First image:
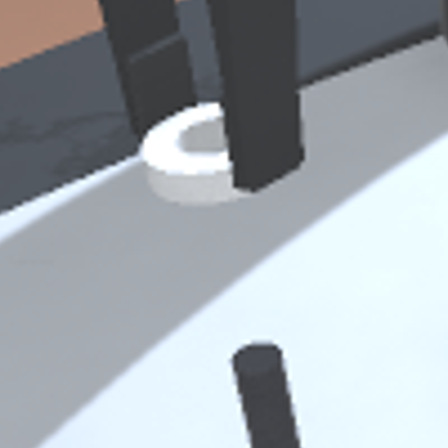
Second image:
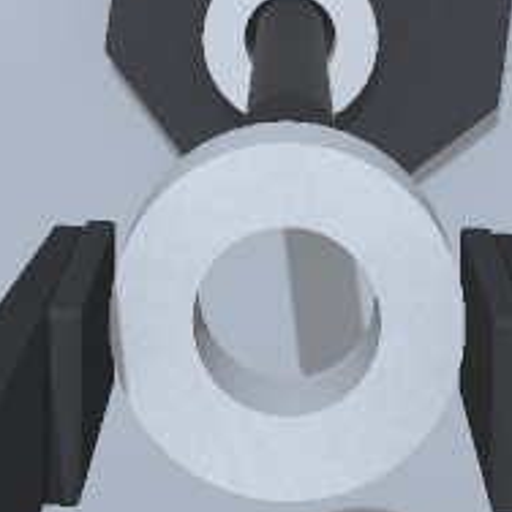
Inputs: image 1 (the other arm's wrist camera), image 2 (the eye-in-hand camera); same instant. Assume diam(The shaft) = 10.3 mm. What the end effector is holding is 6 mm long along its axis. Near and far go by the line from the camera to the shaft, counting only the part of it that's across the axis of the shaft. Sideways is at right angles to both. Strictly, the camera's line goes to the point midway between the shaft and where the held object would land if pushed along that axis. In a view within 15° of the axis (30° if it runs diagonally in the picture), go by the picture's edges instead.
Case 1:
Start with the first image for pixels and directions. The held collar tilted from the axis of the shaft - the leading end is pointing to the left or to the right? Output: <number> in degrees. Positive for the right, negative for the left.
0
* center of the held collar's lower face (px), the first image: [219, 166]
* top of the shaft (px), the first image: [256, 357]
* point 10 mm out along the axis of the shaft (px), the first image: [248, 316]
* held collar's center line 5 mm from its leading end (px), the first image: [215, 142]
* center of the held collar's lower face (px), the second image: [287, 288]
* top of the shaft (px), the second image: [289, 139]
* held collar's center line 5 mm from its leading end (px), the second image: [286, 314]
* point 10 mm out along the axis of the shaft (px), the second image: [289, 165]
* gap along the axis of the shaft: 43.4 mm
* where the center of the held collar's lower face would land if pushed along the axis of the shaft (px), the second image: [288, 138]
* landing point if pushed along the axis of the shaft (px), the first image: [256, 357]
